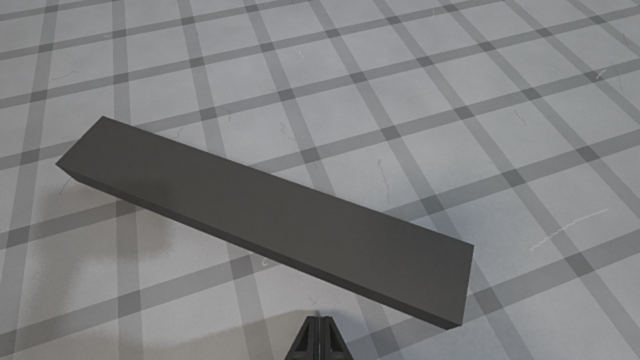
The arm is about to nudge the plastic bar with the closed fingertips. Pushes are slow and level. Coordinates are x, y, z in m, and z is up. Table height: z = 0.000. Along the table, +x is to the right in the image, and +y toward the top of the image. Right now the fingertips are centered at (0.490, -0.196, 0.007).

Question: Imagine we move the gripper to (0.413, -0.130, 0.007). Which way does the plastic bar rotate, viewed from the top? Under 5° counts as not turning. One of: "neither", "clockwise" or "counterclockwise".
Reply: clockwise

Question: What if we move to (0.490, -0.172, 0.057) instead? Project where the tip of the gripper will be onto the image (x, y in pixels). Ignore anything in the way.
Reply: (319, 223)

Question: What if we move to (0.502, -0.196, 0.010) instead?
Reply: (348, 324)

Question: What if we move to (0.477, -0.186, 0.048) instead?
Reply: (275, 273)

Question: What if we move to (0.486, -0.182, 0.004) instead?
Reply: (310, 291)

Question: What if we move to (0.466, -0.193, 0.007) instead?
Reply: (261, 316)
